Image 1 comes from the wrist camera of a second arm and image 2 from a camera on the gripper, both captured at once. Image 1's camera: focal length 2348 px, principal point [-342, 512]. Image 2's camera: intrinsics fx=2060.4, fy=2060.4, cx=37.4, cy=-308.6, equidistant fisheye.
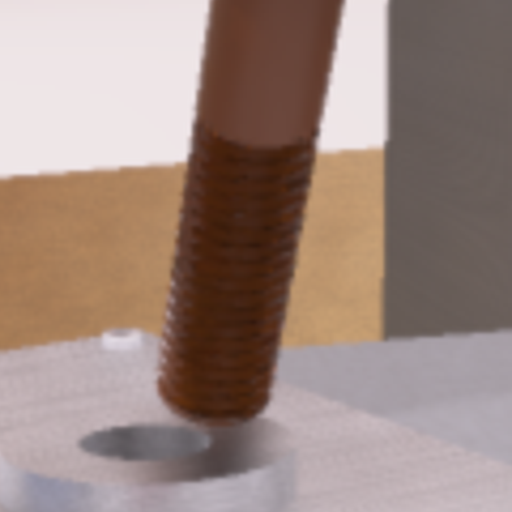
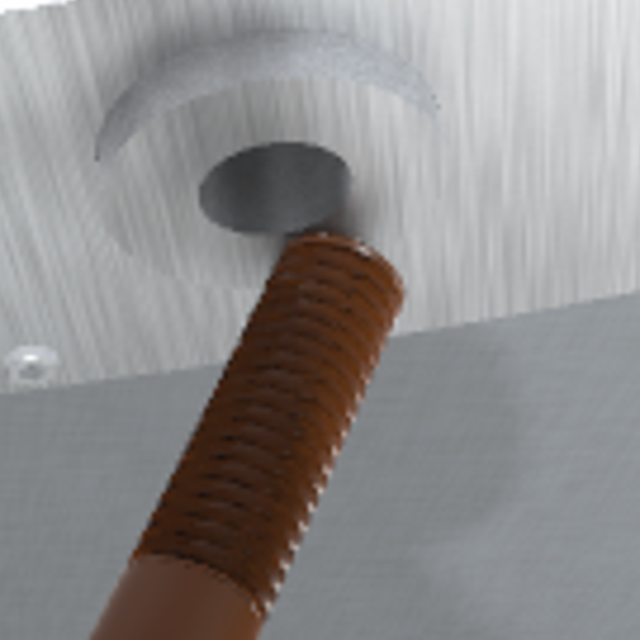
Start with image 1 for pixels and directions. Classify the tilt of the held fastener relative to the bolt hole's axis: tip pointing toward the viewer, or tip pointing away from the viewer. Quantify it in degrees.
away, 27°
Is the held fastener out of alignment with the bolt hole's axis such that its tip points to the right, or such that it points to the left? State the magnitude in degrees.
left, 7°
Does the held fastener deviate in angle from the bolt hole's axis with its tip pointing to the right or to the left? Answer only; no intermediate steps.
left
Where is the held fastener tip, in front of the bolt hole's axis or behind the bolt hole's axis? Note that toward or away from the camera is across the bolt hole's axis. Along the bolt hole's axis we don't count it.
behind
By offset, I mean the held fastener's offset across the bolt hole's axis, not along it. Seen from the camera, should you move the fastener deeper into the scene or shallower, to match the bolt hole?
Shallower
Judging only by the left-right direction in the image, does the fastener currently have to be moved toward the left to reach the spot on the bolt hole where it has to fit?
Yes
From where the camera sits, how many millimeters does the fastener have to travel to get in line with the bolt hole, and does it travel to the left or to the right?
6 mm, to the left
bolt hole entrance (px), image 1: [144, 442]
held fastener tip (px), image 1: [212, 391]
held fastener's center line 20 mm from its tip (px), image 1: [243, 203]
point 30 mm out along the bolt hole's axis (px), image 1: [139, 80]
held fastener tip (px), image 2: [342, 276]
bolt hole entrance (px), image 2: [275, 190]
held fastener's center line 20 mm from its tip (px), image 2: [243, 493]
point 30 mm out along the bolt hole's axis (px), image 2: [330, 573]
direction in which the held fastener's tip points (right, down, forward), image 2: [0.42, -0.54, 0.73]
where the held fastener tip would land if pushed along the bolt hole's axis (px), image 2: [338, 251]
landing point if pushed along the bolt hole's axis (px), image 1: [212, 416]
